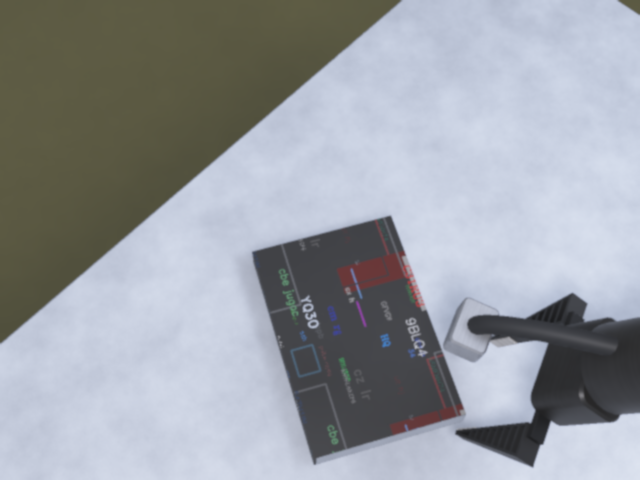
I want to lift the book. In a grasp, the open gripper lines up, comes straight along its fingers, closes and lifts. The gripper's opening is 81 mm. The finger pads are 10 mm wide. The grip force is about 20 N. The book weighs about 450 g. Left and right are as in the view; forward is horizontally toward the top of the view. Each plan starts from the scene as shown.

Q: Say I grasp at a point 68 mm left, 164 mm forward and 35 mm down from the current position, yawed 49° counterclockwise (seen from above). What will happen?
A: A finger hits the book on the way in.

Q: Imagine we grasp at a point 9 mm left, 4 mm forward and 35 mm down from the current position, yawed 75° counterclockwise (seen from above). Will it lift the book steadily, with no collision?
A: No.

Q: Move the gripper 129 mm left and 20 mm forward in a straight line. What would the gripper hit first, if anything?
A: Nothing
